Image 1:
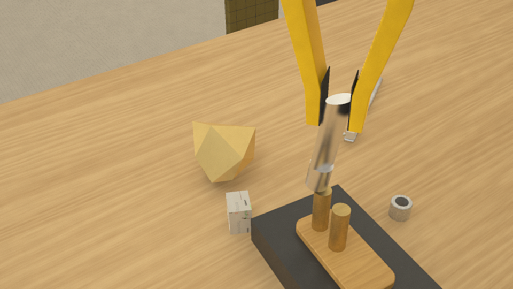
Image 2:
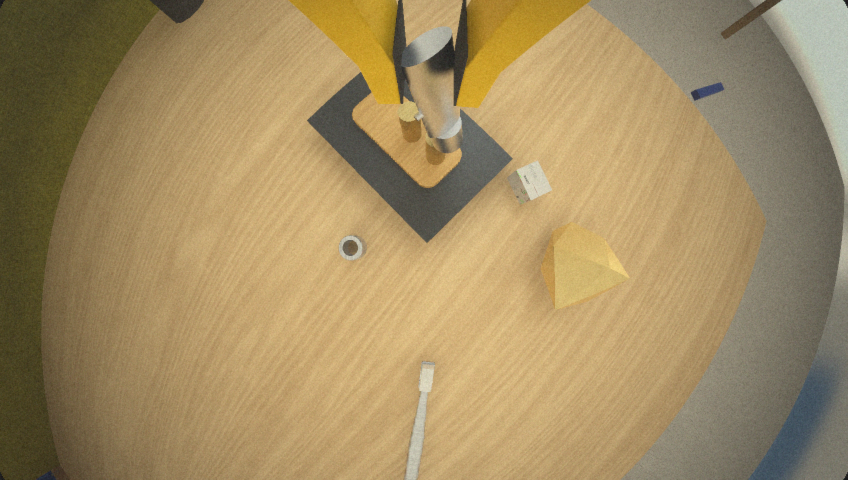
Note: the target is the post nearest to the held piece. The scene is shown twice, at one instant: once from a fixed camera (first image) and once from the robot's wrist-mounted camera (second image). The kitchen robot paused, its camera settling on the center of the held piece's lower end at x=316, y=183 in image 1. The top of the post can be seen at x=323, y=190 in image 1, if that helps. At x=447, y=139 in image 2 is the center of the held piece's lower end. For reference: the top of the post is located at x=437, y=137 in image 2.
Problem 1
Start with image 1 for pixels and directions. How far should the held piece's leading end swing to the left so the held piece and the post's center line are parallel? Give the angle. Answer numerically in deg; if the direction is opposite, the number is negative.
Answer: -8
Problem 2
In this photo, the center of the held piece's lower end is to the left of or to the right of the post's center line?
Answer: left
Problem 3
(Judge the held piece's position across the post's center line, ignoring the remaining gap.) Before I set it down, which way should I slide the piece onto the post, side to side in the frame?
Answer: Right
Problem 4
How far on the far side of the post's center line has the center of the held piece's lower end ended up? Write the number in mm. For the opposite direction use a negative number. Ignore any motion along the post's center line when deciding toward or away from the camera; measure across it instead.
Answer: 3.0
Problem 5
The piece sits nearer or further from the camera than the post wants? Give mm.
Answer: Further, 3.0 mm.
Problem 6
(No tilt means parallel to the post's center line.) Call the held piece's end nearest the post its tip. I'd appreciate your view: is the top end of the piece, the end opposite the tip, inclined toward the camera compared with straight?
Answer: Yes
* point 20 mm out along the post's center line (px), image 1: x=324, y=169
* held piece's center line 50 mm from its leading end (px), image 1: x=330, y=134
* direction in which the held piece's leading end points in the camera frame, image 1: [-0.11, 0.73, 0.67]
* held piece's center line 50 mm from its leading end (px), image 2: x=437, y=93
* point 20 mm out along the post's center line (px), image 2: x=438, y=124
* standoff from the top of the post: 3.2 mm
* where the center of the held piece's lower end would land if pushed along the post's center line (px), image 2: x=447, y=140
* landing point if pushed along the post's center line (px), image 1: x=316, y=186
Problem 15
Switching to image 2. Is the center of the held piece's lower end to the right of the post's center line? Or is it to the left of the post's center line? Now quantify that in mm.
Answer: right, 6.0 mm
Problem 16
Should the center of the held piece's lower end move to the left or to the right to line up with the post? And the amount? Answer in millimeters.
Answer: left, 6.0 mm
